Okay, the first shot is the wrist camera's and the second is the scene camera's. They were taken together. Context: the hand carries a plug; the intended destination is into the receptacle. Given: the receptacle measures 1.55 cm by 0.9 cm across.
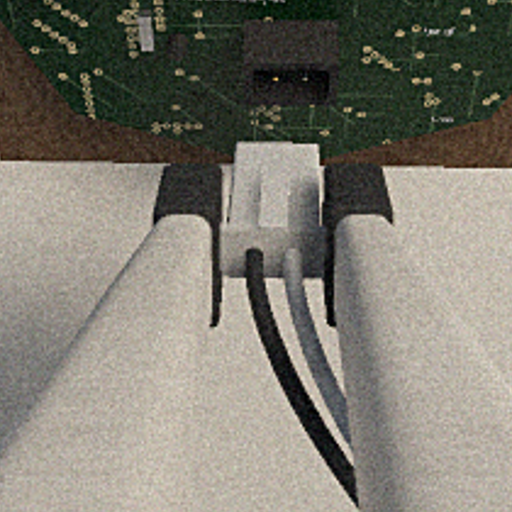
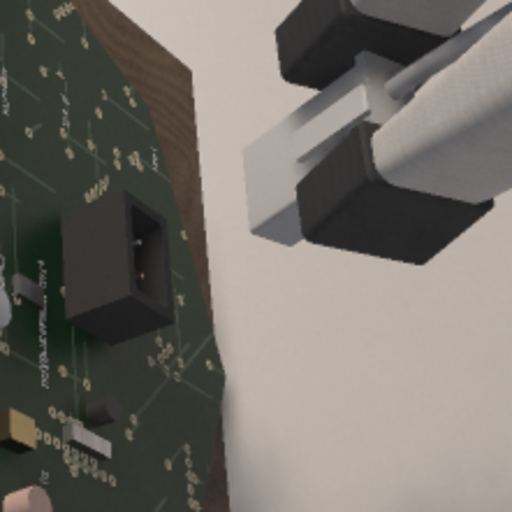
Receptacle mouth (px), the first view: (290, 85)
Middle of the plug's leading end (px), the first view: (276, 162)
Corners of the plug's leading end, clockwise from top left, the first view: (235, 141), (318, 142), (317, 183), (235, 181)
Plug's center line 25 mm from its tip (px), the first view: (273, 243)
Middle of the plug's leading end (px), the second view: (266, 197)
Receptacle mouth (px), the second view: (149, 256)
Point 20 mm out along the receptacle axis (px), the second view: (256, 215)
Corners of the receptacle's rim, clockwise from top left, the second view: (130, 202), (161, 224), (168, 309), (136, 288)
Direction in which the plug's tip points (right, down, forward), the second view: [-0.60, 0.39, 0.70]
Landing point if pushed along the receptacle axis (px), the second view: (124, 252)
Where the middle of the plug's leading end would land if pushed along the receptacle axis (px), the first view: (278, 60)

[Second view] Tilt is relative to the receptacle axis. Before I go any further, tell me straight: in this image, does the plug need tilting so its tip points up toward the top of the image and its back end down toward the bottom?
Yes

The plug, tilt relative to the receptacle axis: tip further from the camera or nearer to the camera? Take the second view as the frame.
Further

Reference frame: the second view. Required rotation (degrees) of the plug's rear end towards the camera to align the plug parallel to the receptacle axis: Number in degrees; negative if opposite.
-17

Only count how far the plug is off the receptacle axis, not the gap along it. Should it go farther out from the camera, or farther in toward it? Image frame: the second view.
Farther out from the camera, 7.4 mm.

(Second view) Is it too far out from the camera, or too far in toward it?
Too far in toward the camera, 7.4 mm.

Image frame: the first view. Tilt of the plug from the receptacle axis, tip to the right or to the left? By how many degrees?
Right, 1 deg
